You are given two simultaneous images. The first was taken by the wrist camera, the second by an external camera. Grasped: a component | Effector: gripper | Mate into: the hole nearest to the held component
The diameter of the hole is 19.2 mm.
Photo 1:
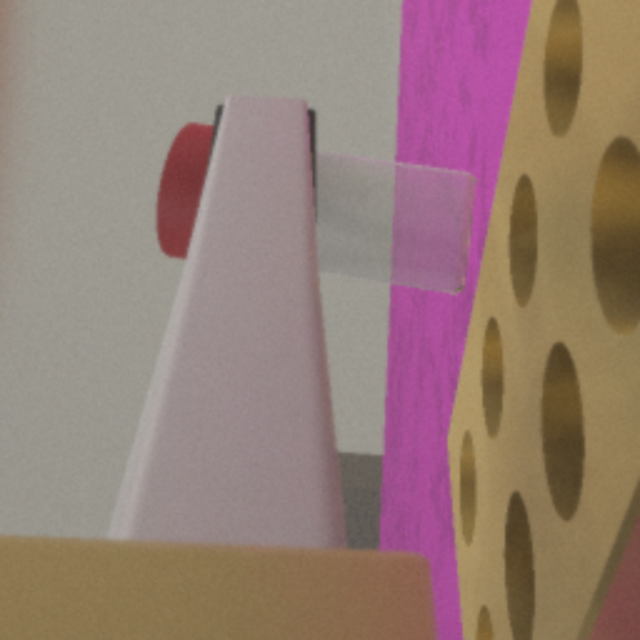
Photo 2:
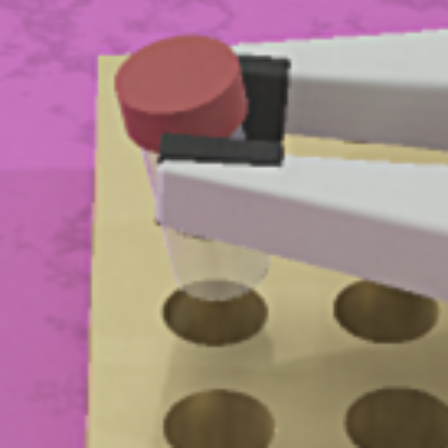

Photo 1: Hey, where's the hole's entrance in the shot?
(522, 239)

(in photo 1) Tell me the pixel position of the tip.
(469, 233)

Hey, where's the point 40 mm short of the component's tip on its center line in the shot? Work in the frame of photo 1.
(208, 193)

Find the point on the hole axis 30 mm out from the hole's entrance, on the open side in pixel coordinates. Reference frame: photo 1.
(317, 224)

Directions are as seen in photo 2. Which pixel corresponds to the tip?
(223, 270)

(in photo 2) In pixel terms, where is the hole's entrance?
(215, 312)

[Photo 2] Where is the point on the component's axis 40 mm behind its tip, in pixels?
(180, 93)

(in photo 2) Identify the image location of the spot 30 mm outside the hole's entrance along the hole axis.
(215, 175)

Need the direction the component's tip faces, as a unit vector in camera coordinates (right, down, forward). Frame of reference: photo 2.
[0.17, 0.71, 0.68]

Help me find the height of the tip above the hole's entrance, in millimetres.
8 mm

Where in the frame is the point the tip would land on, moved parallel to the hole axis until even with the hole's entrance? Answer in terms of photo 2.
(222, 305)

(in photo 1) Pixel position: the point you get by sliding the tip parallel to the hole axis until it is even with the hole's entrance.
(526, 237)

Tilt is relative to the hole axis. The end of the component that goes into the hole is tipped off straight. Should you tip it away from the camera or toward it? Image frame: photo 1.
away

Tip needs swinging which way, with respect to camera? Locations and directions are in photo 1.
Away from the camera.

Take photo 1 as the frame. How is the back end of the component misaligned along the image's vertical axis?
Tilted up

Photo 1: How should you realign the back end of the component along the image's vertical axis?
Tilt it down

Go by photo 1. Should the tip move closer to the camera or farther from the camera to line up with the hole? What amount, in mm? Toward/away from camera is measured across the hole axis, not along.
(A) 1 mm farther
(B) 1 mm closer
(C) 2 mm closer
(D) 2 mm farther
D

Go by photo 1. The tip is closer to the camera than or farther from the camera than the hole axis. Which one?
Closer
